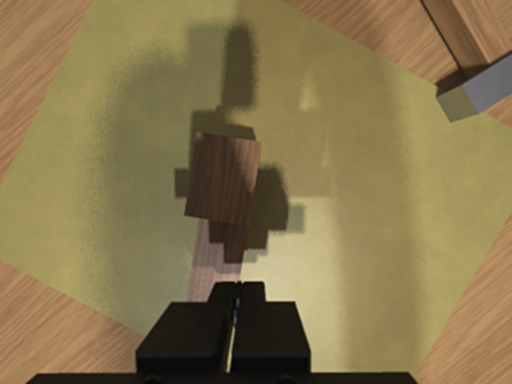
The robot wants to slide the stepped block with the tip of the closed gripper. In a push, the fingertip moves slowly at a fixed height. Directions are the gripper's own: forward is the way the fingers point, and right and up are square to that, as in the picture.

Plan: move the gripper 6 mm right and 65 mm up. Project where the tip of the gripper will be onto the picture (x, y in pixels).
(249, 176)

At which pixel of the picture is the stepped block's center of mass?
(223, 214)

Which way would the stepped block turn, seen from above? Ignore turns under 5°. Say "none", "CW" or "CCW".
CCW

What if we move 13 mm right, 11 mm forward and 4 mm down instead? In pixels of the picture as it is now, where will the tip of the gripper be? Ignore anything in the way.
(263, 291)

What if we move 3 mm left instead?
(234, 293)
